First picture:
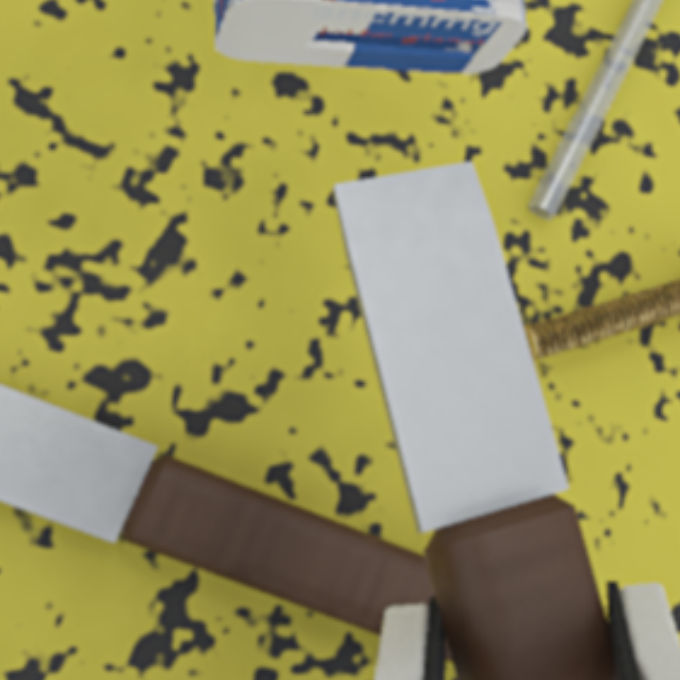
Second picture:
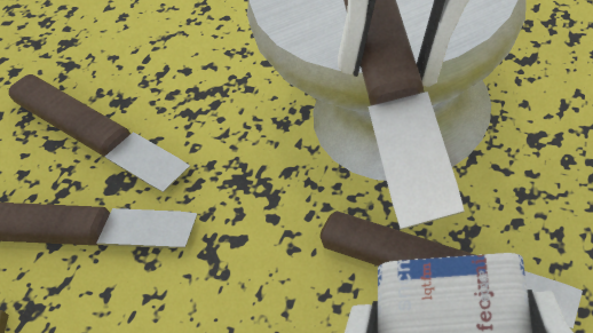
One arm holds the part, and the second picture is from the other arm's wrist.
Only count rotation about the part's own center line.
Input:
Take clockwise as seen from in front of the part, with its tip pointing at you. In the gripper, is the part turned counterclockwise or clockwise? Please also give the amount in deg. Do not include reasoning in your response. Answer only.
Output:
Counterclockwise, 22°
